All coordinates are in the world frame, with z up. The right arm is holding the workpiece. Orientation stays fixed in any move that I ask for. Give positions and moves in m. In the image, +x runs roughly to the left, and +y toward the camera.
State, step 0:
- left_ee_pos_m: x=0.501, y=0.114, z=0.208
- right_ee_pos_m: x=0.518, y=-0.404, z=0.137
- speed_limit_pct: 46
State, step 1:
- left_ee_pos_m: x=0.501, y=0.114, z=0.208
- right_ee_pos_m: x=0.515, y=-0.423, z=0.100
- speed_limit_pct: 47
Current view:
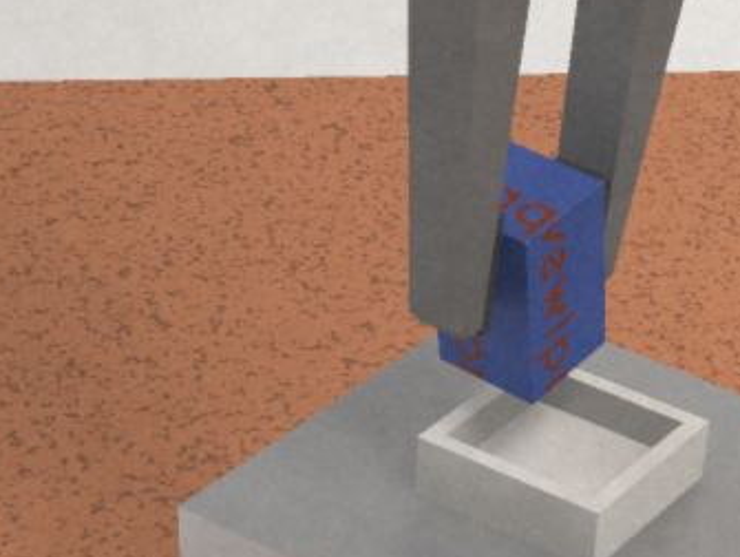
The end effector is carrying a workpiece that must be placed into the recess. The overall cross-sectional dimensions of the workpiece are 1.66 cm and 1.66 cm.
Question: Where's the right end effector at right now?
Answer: x=0.515, y=-0.423, z=0.100
